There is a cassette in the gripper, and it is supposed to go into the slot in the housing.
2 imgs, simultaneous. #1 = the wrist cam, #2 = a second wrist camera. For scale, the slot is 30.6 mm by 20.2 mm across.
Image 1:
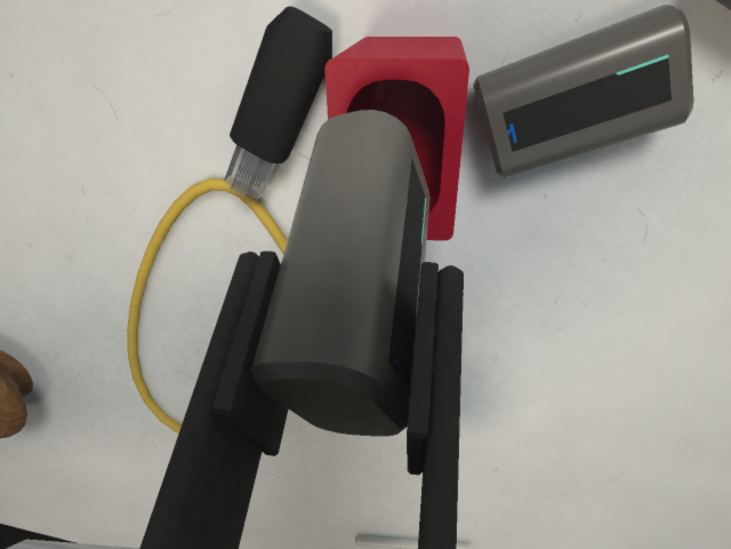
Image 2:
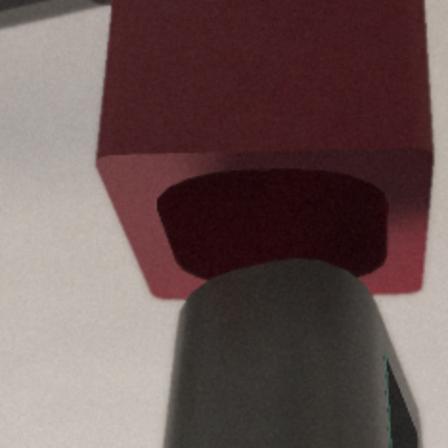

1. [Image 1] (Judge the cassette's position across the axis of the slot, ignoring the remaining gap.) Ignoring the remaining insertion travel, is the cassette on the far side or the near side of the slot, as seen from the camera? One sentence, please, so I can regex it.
It is on the near side.
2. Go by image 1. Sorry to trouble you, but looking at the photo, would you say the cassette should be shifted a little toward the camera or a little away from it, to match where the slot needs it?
away
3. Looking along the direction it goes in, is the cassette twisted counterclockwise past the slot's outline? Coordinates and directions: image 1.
Yes.
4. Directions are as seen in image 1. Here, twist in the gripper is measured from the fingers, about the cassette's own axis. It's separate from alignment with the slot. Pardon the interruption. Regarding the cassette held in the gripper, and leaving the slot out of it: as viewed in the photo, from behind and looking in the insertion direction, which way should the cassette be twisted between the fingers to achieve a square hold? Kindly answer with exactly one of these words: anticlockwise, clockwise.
clockwise
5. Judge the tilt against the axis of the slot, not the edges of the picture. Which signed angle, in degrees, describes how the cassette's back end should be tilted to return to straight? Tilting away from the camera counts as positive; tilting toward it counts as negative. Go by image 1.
-25°
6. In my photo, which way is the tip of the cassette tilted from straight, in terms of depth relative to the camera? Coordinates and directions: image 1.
Toward the camera
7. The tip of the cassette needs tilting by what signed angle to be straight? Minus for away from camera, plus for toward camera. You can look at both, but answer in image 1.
-25°
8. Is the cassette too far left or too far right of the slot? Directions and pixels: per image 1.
left
